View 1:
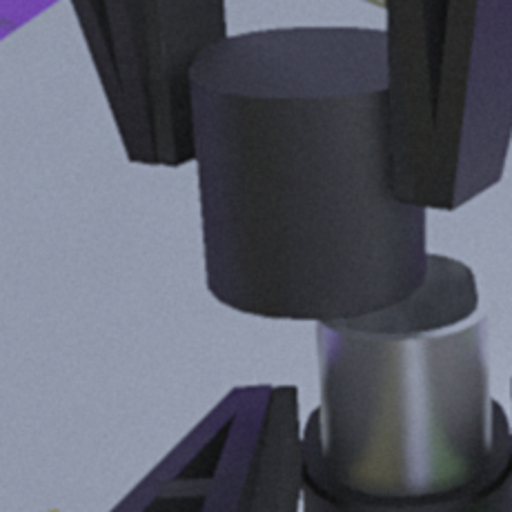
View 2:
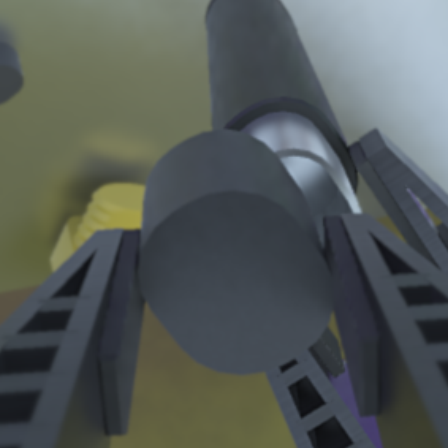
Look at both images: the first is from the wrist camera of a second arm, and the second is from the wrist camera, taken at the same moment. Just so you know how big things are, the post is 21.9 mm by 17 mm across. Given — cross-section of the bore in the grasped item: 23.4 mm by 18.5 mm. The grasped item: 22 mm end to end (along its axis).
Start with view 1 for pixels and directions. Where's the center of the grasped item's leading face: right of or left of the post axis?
left
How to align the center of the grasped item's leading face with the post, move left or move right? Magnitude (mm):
right, 8 mm
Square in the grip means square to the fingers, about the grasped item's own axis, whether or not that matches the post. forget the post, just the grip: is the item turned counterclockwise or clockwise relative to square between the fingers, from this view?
counterclockwise
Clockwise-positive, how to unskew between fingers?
+30°
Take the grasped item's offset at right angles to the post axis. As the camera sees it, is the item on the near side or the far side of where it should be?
the far side
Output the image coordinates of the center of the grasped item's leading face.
(319,262)
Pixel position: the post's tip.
(401,290)
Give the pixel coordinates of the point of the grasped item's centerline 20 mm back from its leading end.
(311,76)
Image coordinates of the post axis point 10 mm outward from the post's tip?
(397,195)
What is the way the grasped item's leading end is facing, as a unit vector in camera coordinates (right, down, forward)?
[0.00, 0.93, 0.36]
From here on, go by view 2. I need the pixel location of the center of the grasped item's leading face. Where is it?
(228,211)
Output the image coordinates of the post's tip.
(298,213)
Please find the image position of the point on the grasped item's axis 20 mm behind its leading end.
(237,279)
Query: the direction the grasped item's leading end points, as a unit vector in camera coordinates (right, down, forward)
[-0.10, -0.30, 0.95]
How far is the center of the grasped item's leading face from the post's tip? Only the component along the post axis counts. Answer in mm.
0 mm
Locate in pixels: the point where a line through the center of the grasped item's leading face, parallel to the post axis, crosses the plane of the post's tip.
(228,210)
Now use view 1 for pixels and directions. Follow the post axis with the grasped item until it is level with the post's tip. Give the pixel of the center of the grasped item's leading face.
(319,266)
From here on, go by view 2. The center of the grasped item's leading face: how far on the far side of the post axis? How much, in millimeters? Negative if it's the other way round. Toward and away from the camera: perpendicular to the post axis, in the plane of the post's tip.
-3
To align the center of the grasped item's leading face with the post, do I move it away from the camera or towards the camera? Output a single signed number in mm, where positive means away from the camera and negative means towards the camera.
3
